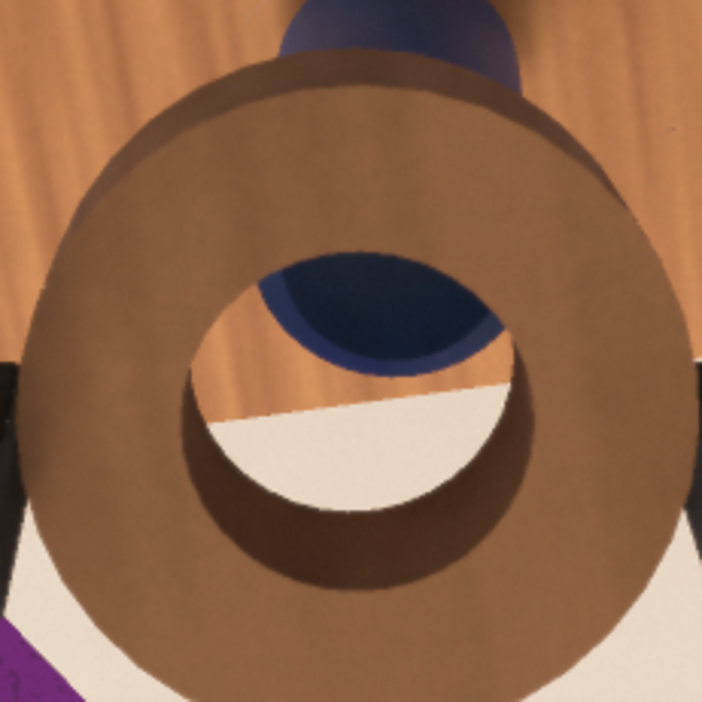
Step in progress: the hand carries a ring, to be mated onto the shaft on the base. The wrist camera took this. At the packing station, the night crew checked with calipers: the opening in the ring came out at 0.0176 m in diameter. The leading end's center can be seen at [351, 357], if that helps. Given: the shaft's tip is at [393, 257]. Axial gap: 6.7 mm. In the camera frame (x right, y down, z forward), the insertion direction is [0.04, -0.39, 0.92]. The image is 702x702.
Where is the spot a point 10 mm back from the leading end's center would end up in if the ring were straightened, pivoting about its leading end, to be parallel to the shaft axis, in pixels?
[347, 435]
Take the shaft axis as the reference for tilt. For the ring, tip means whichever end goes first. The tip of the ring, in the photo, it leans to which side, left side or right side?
left
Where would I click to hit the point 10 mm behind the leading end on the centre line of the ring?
[356, 408]
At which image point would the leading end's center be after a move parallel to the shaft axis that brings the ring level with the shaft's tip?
[354, 309]
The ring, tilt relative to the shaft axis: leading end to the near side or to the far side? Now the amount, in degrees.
9° to the far side
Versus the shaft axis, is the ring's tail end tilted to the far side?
No
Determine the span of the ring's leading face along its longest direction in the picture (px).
623
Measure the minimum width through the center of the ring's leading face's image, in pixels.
597
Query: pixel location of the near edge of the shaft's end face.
[398, 150]
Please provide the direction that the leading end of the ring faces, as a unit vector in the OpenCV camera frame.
[0.00, -0.24, 0.97]
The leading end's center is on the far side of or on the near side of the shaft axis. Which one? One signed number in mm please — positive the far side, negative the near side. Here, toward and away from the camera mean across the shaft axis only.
+3
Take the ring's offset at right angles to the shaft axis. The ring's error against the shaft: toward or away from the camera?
Away
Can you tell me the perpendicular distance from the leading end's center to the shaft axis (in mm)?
4
